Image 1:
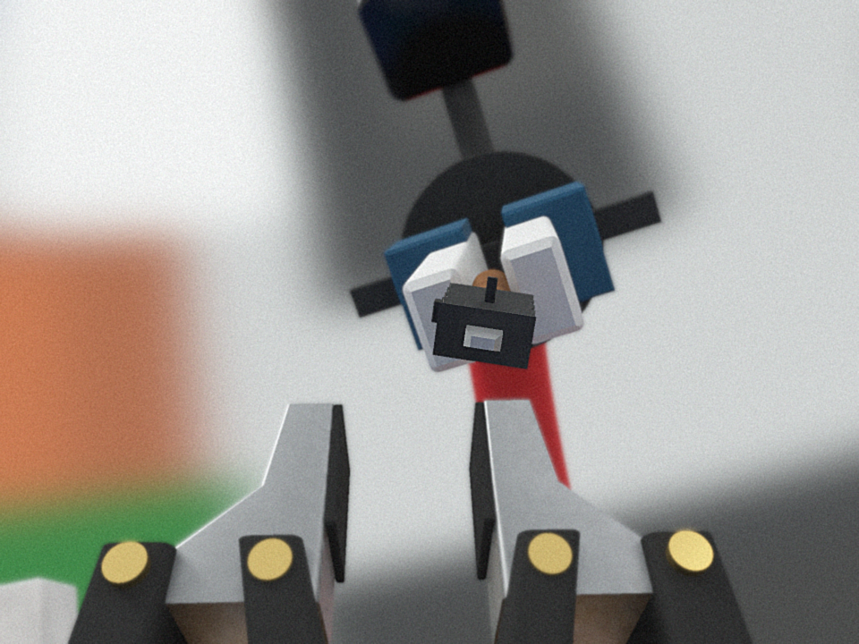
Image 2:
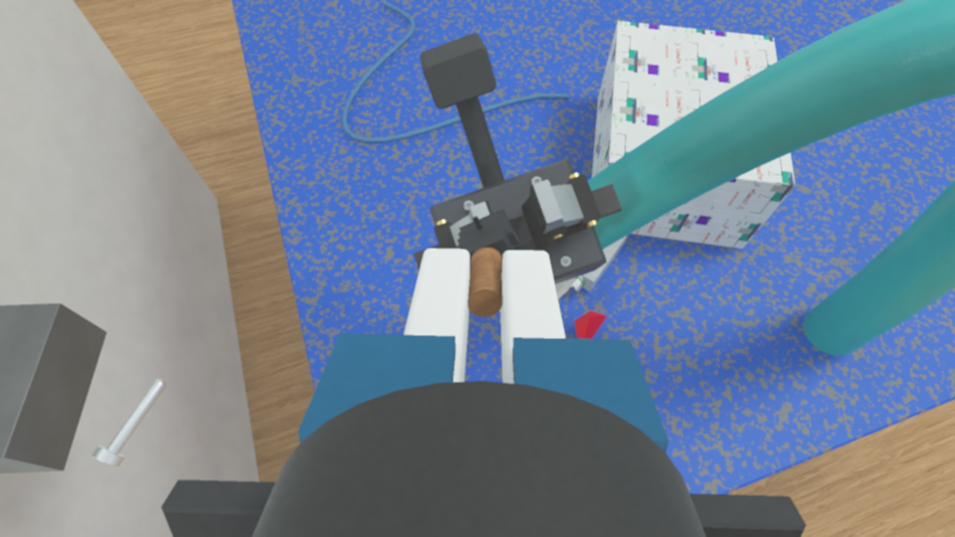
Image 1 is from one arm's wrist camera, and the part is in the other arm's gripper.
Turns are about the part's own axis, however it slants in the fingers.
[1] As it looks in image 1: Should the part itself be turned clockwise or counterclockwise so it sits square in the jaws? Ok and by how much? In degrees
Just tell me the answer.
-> Counterclockwise, 26.3 degrees
